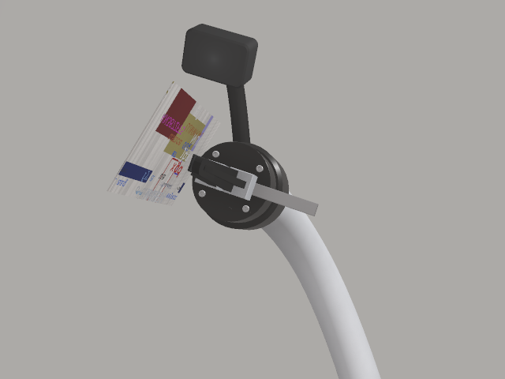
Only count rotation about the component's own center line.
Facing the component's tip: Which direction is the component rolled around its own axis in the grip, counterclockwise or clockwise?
Clockwise
